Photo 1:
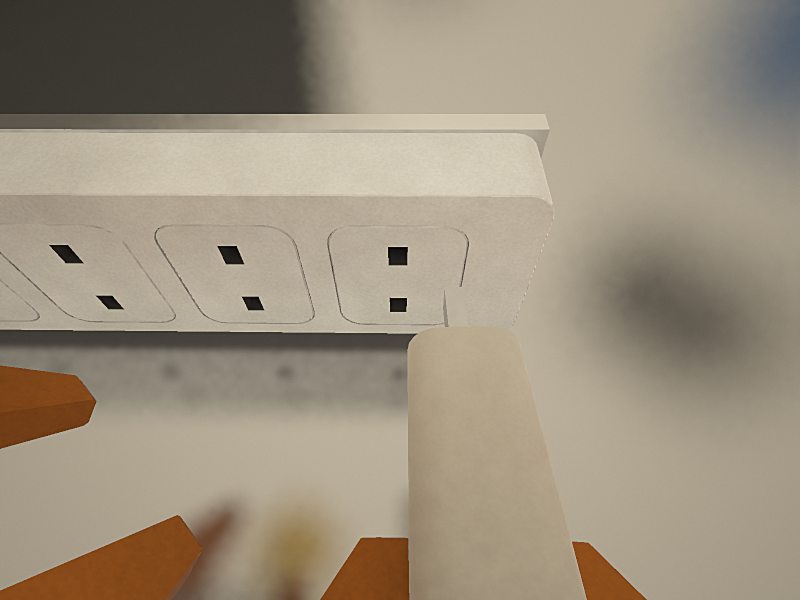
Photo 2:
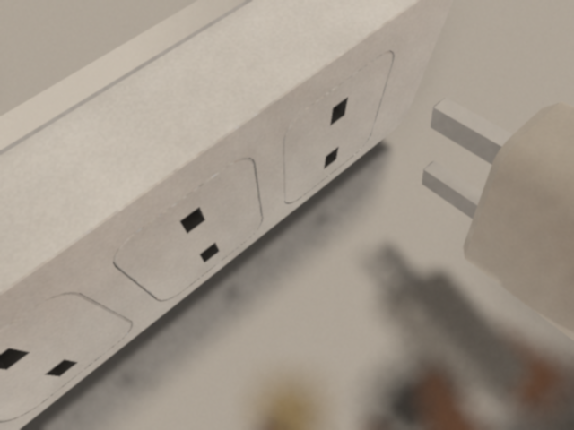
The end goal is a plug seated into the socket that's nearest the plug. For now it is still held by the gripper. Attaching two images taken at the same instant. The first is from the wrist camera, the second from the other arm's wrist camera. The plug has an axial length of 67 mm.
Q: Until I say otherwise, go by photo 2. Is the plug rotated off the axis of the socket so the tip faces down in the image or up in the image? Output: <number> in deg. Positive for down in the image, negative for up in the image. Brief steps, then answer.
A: Tip at (431, 144)
30 mm back along its center line: (545, 216)
If it were straight, that would be at (532, 230)
The difference has a component of 17.4 px up in the image
At about 4.89 px/mm, that's 17.4 / 4.89 = 3.6 mm
Its tail end leans asin(3.6 / 30) = 7° that way, so its tip points down in the image
Answer: 7
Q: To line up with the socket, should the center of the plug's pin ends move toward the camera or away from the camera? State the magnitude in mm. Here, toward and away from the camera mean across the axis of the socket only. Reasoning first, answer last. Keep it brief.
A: Photo 2: tip at (431, 144), socket at (334, 136)
Photo 1: tip at (449, 330), socket at (398, 282)
Let g be the gap along the axis, d the offset away from photo 2's camera, and s the offset downward in photo 2
s ≈ -14.4 mm
In photo 2 it looks 18.6 mm out along the axis: 0.94 g + 0.34 d + 0.02 s = 18.6
In photo 1 it looks 12.6 mm across the axis (right is positive): 0.53 d - 0.85 s = 12.6
Solving: g = 19.8 mm, d = 0.7 mm
Answer: toward, 0.7 mm
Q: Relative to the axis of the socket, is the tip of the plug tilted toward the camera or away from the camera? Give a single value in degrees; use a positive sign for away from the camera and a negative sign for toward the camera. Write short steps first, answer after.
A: If it were straight, the plug would be seen about 79° from end-on
It's seen about 69° from end-on
Its tail end leans 79 - 69 = 10° toward the camera, so its tip points away from the camera
Answer: 10
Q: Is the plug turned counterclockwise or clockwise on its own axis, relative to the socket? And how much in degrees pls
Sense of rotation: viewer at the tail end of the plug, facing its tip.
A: counterclockwise, 1°
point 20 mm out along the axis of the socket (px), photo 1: (397, 345)
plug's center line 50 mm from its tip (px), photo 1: (473, 556)
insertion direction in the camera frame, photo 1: [0.02, -0.81, 0.58]
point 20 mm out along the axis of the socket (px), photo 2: (389, 187)
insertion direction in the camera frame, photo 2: [-0.66, -0.69, 0.31]
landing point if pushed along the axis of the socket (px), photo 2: (372, 94)
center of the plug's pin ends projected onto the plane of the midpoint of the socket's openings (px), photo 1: (445, 267)
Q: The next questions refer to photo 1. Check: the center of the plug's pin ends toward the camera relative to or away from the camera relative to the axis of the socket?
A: toward
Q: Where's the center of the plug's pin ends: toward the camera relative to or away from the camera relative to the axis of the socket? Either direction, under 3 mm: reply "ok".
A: toward
